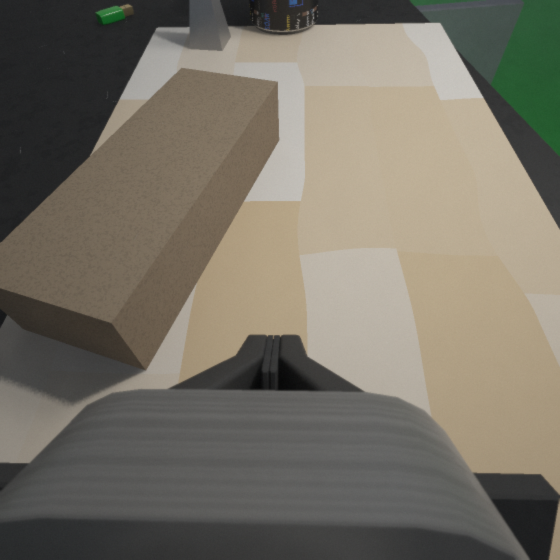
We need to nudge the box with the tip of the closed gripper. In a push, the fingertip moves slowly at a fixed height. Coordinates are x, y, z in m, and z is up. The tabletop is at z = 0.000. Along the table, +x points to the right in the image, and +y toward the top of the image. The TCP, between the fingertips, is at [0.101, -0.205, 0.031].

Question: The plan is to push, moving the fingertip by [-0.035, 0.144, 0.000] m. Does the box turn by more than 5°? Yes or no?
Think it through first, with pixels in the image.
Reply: The push goes from [274, 363] to [214, 127].
In the image, it goes mostly up.
The center of mass is at [167, 189]. Projected to the push's height, it's at [161, 171].
The push's line passes right of the center of mass.
Pushing up, right of the center of mass, turns it counterclockwise.
Answer: Yes
